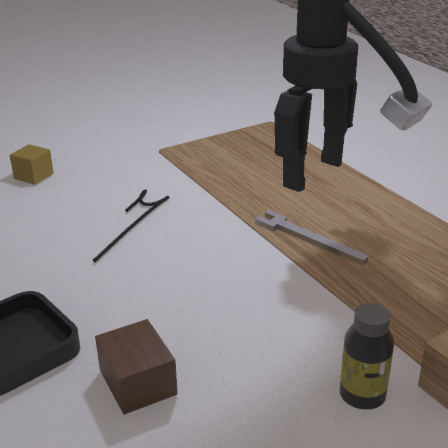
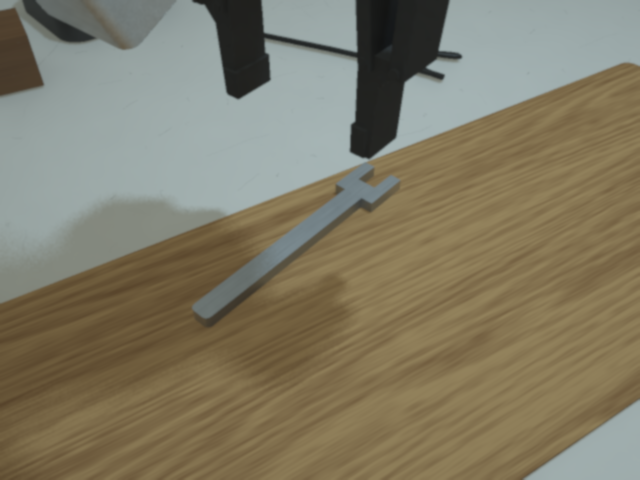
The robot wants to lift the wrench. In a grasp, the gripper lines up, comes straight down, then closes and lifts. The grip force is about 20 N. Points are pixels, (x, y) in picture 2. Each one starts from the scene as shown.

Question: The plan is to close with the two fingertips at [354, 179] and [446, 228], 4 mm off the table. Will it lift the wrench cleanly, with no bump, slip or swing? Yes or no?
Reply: No

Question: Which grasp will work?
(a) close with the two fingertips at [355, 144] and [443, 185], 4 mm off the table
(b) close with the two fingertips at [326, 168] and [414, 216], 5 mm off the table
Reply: (b)

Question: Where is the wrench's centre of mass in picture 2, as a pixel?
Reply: [309, 232]

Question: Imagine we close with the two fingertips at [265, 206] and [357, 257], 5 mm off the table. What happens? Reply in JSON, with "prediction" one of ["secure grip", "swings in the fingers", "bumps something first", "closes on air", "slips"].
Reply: {"prediction": "secure grip"}

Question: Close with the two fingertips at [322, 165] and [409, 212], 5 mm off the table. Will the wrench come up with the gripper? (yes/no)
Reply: yes

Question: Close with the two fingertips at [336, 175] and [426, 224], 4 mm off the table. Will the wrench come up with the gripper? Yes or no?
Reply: Yes

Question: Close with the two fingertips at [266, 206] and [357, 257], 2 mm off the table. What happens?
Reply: It's held firmly, and lifts cleanly.

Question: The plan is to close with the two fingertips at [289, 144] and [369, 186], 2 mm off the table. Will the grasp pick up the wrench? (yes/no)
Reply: no

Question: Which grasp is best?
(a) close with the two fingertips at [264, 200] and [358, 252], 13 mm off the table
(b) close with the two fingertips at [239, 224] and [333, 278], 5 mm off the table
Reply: (b)
